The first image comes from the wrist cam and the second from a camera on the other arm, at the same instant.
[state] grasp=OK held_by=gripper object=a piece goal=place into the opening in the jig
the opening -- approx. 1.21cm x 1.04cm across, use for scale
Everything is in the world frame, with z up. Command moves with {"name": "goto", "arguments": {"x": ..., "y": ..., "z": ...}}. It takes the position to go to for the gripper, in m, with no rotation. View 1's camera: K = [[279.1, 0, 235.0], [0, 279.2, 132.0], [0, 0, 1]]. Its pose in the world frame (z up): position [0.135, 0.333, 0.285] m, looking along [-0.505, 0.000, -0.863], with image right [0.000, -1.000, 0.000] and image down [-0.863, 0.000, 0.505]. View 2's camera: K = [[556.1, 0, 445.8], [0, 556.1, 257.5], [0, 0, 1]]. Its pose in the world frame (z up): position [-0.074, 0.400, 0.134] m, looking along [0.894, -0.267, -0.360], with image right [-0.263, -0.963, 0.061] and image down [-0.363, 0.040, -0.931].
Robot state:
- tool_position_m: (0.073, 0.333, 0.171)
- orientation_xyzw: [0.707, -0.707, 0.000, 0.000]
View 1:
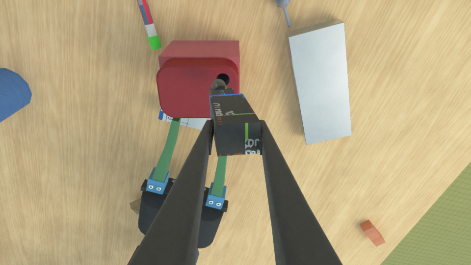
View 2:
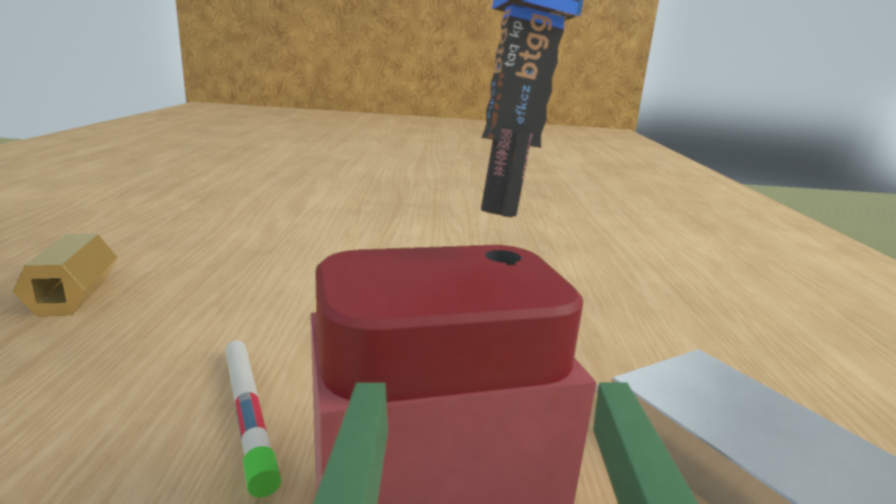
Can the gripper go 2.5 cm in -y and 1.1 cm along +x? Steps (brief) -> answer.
Now at (0.073, 0.333, 0.171)
Move by (0.011, -0.025, 0.000)
x: 0.073 + 0.011 = 0.084
y: 0.333 - 0.025 = 0.308
z: 0.171 + 0.000 = 0.171
=> {"name": "goto", "arguments": {"x": 0.084, "y": 0.308, "z": 0.171}}

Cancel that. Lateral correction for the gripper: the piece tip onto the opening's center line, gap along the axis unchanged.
{"name": "goto", "arguments": {"x": 0.073, "y": 0.330, "z": 0.171}}
